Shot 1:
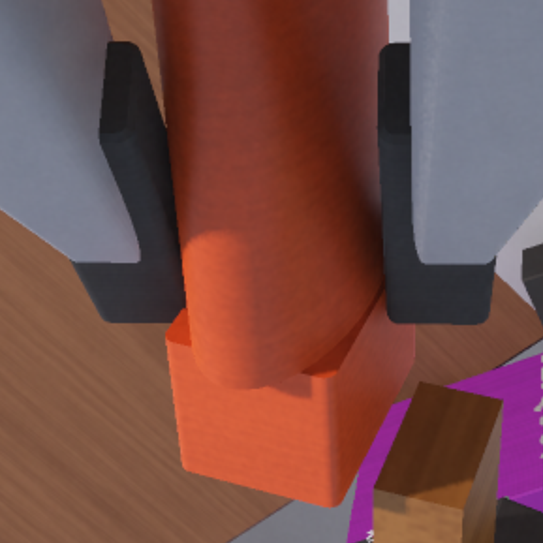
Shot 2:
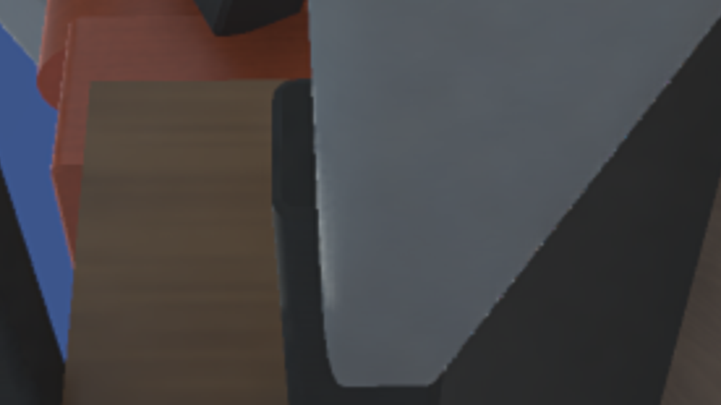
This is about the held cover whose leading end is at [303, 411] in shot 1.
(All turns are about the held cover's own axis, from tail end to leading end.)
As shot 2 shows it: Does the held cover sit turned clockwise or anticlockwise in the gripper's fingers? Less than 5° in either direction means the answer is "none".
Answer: anticlockwise

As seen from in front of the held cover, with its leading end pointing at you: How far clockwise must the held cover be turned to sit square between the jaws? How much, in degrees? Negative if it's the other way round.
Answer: 19

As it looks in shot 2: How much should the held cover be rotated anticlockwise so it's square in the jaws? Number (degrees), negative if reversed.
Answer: -19

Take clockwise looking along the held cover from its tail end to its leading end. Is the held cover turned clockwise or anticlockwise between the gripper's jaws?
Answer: clockwise
